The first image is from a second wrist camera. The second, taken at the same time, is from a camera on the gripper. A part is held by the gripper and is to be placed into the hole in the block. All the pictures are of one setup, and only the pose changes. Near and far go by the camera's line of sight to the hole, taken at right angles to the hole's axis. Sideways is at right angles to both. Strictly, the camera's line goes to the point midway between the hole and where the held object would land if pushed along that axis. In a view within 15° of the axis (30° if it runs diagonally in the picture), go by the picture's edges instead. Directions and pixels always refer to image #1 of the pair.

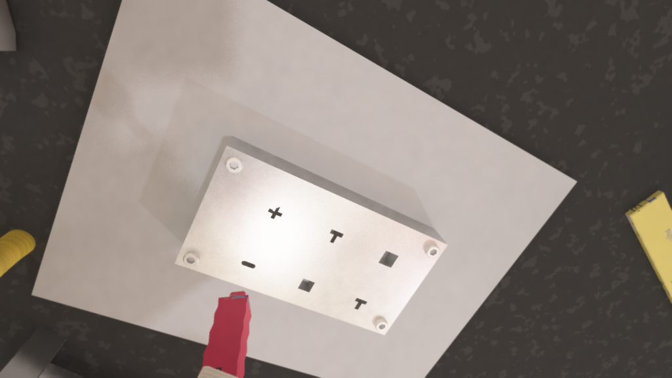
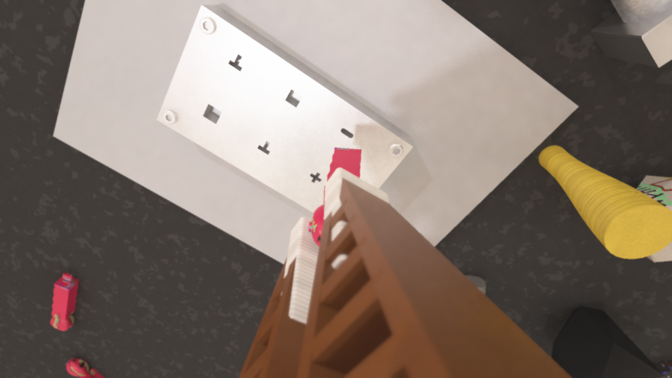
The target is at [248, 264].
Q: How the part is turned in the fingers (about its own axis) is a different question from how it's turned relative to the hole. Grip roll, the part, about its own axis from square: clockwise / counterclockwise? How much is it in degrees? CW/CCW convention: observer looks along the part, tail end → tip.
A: counterclockwise, 30°

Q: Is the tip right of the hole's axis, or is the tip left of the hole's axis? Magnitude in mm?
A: left, 2.1 mm

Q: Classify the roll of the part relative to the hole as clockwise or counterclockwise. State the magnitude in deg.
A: counterclockwise, 30°

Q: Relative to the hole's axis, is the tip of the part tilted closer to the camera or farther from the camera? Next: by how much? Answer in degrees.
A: 0°

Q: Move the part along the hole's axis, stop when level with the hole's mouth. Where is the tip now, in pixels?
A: [243, 263]

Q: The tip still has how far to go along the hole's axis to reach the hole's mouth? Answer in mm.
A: 20.6 mm

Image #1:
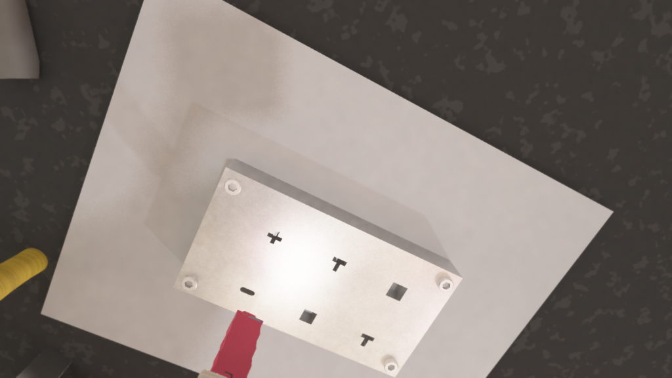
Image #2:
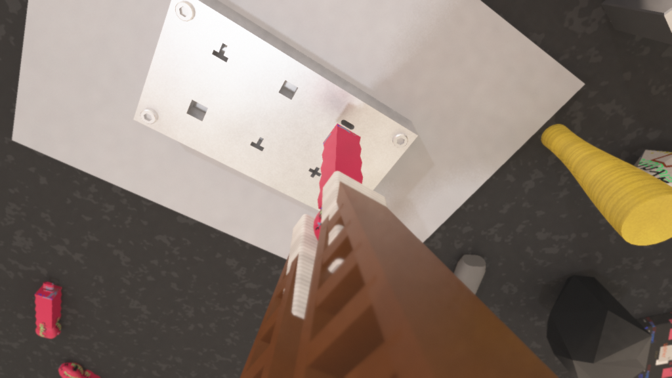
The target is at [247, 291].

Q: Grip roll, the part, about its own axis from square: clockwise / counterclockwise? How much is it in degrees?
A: 0°

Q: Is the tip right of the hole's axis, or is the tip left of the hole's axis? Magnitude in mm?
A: right, 3.7 mm

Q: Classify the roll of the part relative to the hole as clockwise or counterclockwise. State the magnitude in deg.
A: clockwise, 1°

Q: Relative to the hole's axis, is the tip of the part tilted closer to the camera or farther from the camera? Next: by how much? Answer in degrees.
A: farther, 6°

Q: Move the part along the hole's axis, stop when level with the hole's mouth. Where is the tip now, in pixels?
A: [254, 297]

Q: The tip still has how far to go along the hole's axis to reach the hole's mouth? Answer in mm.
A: 11.9 mm

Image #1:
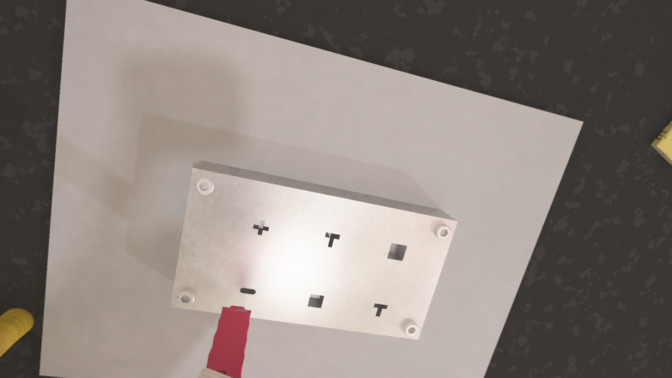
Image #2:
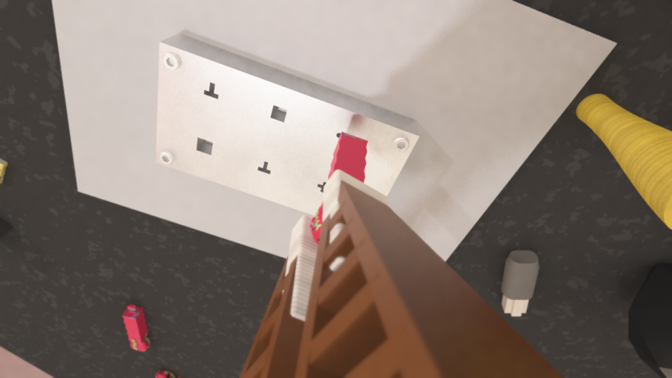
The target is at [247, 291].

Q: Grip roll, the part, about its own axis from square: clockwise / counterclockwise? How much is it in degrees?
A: counterclockwise, 14°

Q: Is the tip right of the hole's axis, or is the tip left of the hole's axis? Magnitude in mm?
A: left, 2.7 mm

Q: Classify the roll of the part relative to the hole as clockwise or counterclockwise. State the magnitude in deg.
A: 0°

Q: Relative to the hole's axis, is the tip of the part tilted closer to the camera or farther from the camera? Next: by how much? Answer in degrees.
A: 0°

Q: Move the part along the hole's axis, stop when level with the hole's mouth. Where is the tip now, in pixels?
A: [239, 299]

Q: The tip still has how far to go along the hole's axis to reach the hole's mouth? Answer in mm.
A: 6.4 mm

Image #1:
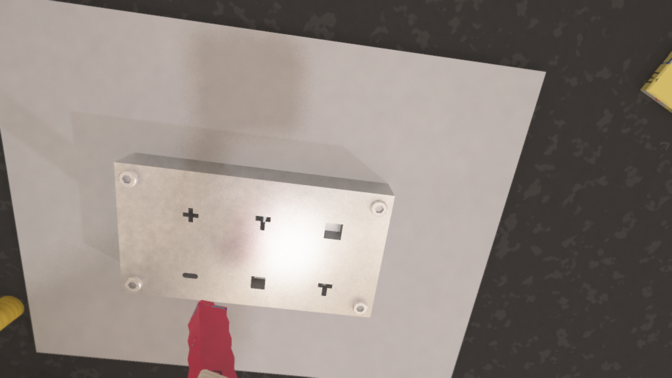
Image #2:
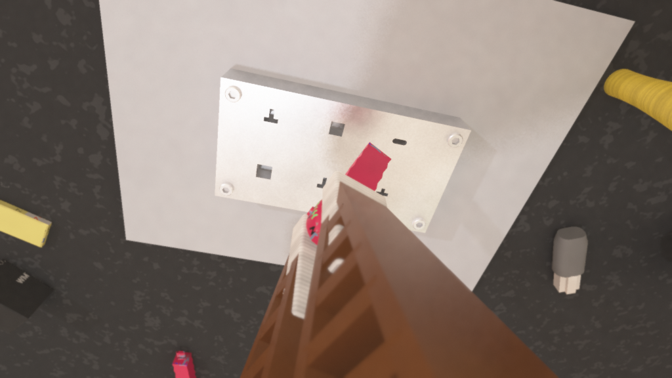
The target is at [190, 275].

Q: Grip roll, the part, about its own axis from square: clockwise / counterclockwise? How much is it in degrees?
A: clockwise, 1°

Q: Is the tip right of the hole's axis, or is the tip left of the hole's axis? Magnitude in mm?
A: right, 10.9 mm

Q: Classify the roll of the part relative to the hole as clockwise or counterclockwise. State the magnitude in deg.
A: clockwise, 20°

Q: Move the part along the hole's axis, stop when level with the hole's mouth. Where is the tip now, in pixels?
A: [218, 279]

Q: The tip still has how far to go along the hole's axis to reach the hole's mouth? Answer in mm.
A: 16.0 mm
